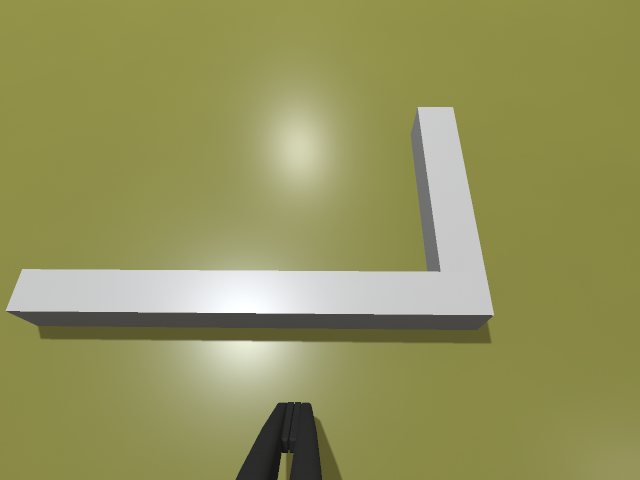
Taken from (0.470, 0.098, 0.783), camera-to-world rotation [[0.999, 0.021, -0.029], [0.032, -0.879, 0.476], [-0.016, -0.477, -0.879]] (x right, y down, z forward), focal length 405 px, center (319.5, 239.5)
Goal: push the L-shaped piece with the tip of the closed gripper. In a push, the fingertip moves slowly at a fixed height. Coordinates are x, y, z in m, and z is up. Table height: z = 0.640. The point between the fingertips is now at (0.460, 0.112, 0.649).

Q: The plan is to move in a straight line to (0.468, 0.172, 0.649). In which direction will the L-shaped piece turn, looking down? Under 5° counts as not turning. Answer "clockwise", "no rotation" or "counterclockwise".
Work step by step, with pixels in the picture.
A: The push goes from (294, 407) to (326, 237).
In the picture, it goes mostly up.
The center of mass is at (320, 261).
The push's line passes through the center of mass.
Pushing up, through the center of mass, slides it with almost no turn.
Answer: no rotation

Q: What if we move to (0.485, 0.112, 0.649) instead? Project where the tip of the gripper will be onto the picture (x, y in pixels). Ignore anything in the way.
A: (376, 410)
